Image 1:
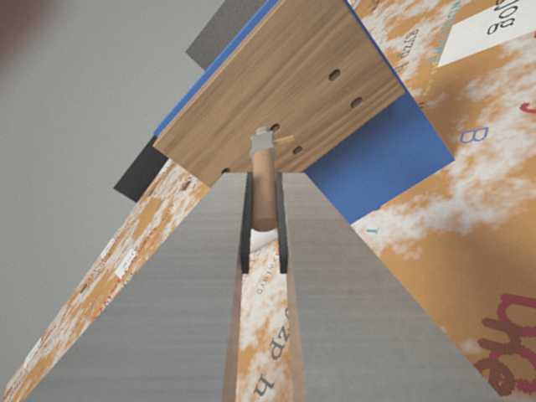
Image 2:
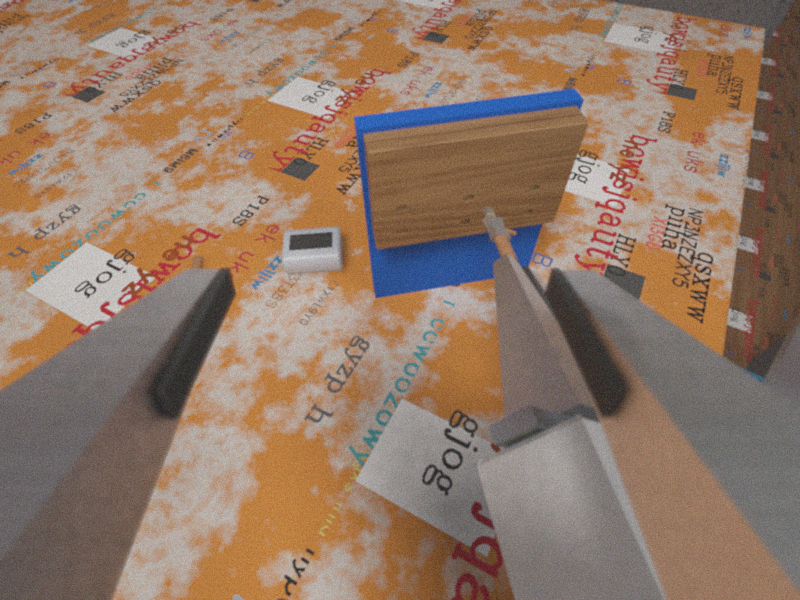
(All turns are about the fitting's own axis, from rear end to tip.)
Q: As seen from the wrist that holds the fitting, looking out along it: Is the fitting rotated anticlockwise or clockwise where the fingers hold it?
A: Anticlockwise
